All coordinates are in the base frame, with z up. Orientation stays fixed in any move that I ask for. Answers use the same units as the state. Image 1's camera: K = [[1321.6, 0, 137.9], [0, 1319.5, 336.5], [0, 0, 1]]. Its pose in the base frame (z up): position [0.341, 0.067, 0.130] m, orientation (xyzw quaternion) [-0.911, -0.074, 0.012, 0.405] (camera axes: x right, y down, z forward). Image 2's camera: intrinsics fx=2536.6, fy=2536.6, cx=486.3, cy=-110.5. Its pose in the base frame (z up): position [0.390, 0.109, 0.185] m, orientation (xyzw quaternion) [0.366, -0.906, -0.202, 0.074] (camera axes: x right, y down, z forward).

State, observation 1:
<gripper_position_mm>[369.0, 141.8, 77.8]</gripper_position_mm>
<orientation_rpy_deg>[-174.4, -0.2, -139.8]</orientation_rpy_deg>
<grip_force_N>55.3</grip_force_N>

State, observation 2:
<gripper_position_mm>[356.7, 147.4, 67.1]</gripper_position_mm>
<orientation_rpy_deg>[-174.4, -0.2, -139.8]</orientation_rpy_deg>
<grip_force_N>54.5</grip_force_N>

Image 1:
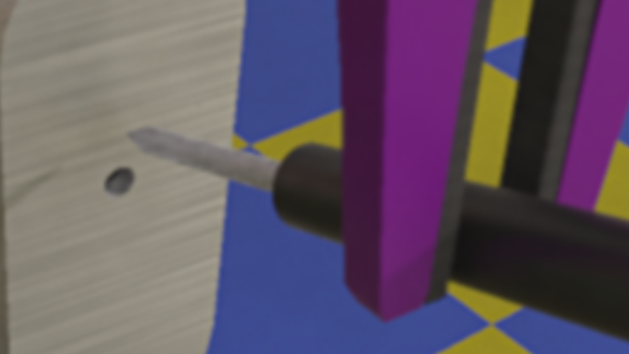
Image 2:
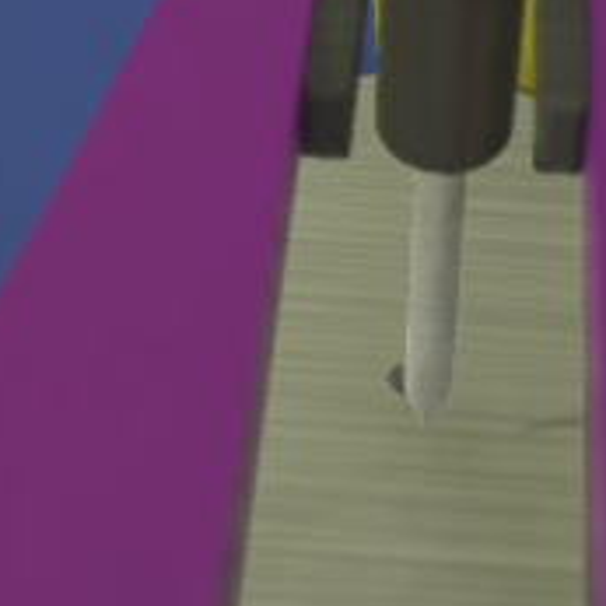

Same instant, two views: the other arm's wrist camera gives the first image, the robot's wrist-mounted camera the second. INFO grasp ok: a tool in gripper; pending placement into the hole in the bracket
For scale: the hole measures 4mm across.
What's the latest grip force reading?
54.5 N
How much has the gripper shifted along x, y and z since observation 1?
[-12.3, 5.6, -10.7]
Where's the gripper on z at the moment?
67.1 mm
